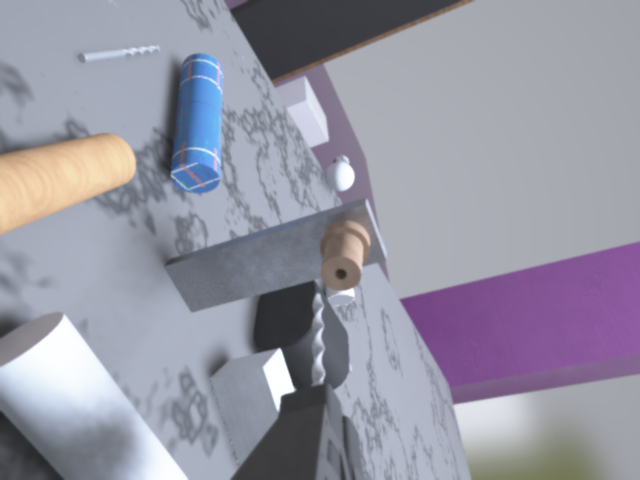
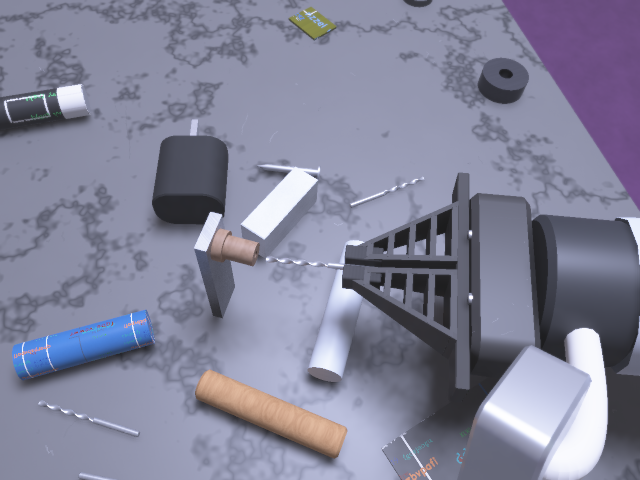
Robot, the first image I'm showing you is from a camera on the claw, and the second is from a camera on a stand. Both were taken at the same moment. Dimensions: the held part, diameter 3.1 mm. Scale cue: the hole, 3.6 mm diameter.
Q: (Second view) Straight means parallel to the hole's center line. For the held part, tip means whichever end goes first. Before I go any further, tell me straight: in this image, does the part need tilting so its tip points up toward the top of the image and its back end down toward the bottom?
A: Yes
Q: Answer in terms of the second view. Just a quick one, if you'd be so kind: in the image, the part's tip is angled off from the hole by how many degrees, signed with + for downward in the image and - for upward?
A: +9°
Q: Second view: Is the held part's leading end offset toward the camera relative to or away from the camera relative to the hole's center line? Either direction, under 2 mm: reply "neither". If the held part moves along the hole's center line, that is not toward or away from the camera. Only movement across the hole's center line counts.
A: away
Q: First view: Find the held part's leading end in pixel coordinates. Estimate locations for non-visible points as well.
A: [318, 297]
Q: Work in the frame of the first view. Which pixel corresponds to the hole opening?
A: [340, 274]
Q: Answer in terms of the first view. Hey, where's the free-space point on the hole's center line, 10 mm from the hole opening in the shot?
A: [337, 293]
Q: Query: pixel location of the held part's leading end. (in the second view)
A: [266, 259]
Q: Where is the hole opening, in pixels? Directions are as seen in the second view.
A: [255, 254]
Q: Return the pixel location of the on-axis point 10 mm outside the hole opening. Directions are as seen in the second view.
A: [275, 259]
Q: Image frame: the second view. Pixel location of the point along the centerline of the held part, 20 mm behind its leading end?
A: [306, 263]
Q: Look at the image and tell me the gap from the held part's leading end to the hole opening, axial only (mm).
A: 4.0
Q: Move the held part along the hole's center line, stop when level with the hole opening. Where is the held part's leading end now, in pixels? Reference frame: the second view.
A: [258, 257]
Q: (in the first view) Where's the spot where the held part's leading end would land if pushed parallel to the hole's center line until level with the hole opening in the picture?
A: [319, 289]
